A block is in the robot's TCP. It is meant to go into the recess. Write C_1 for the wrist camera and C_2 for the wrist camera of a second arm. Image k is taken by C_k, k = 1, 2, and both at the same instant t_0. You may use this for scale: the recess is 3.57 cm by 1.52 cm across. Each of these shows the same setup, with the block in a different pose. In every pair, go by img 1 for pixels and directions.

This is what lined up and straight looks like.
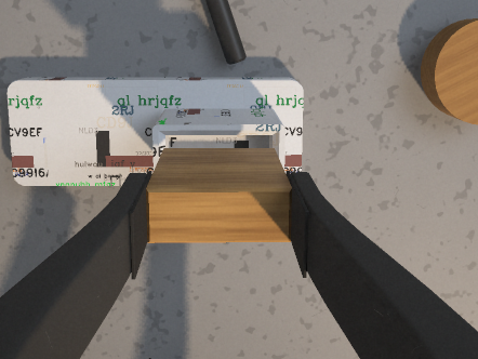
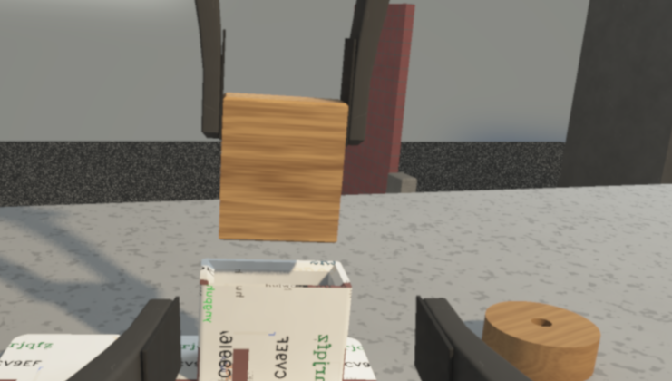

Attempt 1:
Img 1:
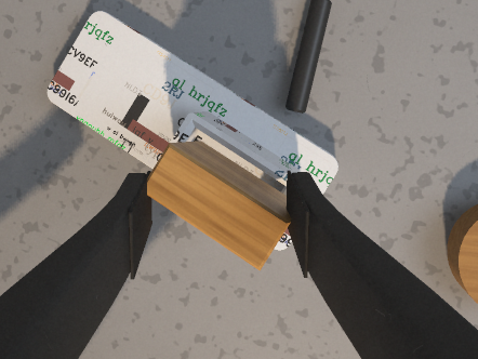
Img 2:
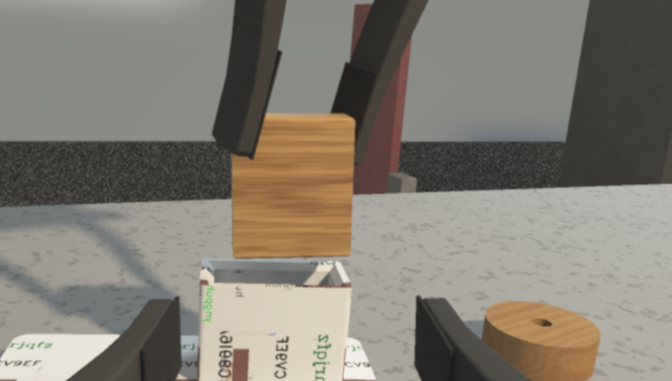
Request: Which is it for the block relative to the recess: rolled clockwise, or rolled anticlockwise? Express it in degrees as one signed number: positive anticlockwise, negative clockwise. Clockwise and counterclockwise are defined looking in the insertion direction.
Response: 1

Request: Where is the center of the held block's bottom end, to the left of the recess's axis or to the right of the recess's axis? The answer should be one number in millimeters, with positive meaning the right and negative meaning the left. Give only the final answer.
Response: 3.5

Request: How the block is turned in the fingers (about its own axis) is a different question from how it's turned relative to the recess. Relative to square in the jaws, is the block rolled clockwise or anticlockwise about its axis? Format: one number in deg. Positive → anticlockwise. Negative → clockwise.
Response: -32

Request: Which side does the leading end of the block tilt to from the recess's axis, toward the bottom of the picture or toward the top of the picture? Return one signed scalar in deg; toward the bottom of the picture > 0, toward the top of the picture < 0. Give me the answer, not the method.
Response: 3

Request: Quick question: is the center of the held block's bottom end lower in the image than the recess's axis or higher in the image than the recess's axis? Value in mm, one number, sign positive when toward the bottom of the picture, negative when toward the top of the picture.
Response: 2.5

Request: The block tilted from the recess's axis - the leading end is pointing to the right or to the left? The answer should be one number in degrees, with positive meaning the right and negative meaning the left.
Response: 1

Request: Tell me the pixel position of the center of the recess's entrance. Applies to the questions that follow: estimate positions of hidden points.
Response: (227, 177)

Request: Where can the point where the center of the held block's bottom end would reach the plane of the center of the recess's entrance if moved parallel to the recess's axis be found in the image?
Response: (238, 185)

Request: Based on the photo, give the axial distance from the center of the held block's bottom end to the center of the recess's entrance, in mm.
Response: 6.7 mm

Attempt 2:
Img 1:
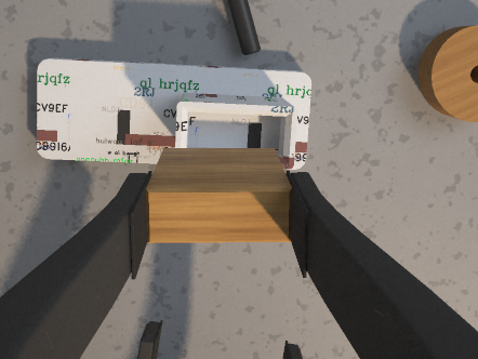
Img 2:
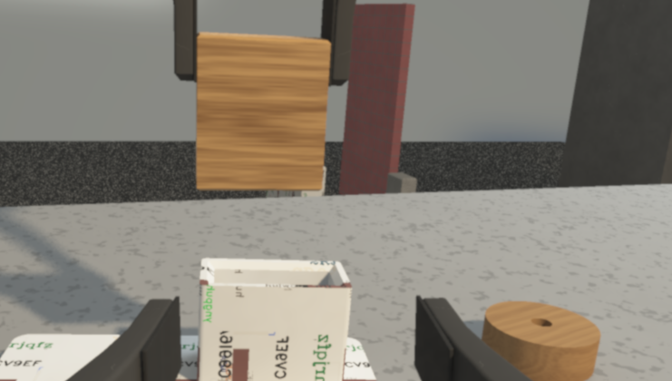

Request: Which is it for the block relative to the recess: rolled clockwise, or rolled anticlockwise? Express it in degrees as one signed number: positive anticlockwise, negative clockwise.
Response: 3

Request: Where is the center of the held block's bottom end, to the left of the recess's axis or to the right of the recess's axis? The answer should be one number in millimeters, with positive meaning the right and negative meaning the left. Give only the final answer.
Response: -6.9

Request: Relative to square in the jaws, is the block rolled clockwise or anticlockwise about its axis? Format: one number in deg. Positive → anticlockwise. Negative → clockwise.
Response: 0

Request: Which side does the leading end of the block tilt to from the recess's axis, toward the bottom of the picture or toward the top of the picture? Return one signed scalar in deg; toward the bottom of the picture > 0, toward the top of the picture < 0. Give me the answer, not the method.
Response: -2

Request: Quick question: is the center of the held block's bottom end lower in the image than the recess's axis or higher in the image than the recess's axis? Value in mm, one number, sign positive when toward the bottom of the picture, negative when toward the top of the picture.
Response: 5.1

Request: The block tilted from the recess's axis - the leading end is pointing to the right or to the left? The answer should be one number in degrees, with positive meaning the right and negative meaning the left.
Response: 1

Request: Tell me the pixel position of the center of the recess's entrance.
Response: (236, 135)

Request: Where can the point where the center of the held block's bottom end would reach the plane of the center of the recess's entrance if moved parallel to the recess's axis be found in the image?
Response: (217, 149)

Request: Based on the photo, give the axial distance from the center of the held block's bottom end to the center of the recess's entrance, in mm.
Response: 28.0 mm

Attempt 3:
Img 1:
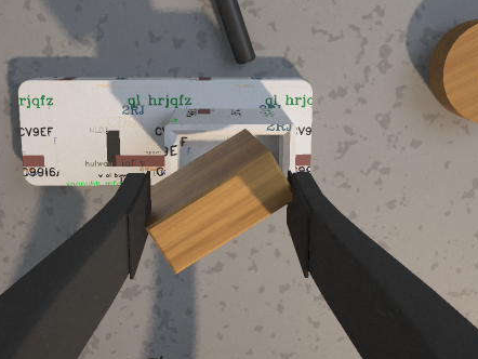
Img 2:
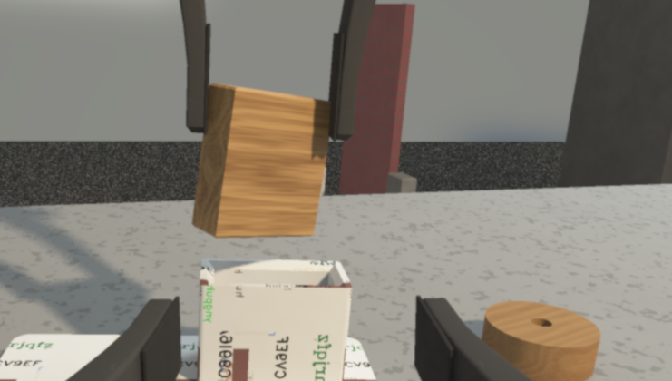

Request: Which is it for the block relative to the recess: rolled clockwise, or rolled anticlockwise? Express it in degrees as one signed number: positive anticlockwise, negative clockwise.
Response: 31

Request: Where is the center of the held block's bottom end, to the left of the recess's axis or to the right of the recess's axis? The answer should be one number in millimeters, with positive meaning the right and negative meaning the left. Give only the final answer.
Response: -6.8

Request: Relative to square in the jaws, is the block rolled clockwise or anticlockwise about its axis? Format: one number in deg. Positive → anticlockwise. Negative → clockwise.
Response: 31

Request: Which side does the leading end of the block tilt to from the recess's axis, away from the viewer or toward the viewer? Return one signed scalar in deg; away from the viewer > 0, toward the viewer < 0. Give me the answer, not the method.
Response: 4

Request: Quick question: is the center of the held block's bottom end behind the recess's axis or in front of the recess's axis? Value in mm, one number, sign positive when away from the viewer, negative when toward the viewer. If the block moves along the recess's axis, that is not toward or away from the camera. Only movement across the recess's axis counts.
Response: 1.7

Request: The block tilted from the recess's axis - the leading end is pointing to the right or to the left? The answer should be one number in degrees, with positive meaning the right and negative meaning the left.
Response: -6

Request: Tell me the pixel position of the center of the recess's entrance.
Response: (230, 158)

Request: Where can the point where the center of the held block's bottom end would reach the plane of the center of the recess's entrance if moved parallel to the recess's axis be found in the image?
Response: (210, 163)

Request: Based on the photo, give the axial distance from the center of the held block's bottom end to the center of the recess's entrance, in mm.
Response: 13.1 mm

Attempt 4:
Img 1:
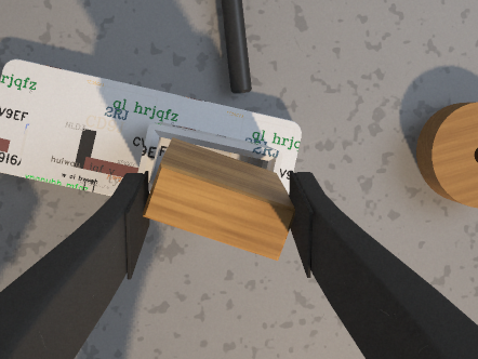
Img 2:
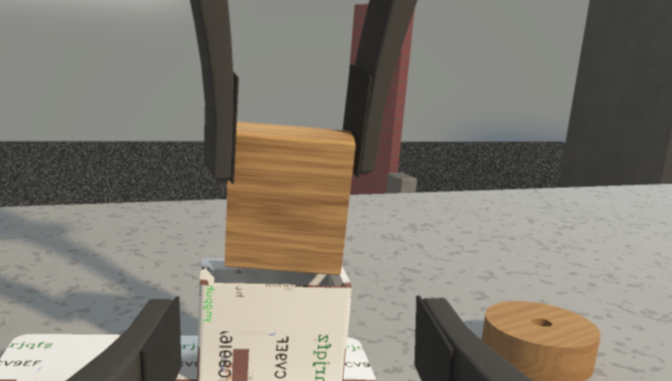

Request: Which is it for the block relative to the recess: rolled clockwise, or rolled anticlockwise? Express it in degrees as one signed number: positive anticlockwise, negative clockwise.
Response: -7

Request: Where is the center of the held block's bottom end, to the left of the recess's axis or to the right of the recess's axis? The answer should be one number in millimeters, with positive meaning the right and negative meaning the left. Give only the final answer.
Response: 2.5

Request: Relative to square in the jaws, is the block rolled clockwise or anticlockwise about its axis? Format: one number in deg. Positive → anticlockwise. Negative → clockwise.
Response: -20

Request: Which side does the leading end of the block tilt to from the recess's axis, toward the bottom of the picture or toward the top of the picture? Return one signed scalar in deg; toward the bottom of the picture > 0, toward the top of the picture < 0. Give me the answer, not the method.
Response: -6

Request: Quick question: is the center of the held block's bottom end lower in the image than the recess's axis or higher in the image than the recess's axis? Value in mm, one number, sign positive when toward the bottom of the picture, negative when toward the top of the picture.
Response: 0.3

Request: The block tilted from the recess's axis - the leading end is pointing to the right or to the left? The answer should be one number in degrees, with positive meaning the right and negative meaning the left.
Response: 1

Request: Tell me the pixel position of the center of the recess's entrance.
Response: (209, 172)

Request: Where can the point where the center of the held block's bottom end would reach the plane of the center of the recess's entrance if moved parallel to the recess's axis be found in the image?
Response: (217, 173)

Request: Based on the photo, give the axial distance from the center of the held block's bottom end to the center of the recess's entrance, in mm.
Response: 3.2 mm

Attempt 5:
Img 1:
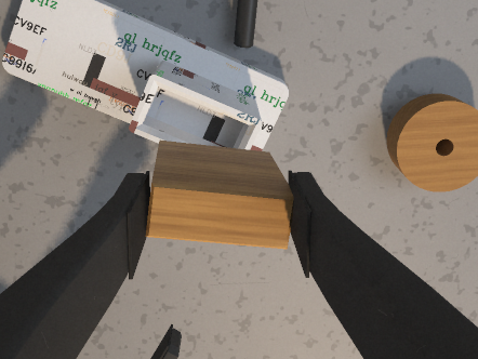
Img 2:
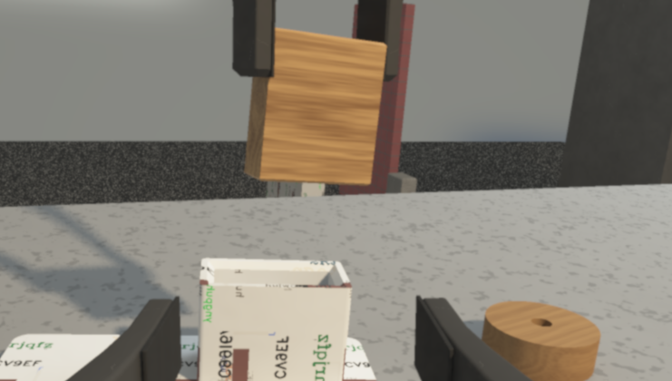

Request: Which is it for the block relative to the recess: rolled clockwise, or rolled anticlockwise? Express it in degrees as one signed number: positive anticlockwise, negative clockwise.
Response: 16

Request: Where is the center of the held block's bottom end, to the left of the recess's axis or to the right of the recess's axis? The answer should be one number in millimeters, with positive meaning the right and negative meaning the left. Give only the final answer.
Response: 7.0

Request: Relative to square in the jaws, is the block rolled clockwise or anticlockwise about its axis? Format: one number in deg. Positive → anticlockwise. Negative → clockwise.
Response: -8

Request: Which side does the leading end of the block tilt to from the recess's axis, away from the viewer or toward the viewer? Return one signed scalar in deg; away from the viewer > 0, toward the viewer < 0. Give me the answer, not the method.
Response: 4

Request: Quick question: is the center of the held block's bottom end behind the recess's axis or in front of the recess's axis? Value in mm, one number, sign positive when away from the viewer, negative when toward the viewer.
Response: 3.7

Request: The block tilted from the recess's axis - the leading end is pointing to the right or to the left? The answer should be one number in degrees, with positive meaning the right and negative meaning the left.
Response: -4

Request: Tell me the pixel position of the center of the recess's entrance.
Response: (195, 125)

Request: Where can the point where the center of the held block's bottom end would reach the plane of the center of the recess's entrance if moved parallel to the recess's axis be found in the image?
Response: (213, 137)

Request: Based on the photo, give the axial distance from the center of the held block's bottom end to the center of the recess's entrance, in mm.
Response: 29.0 mm
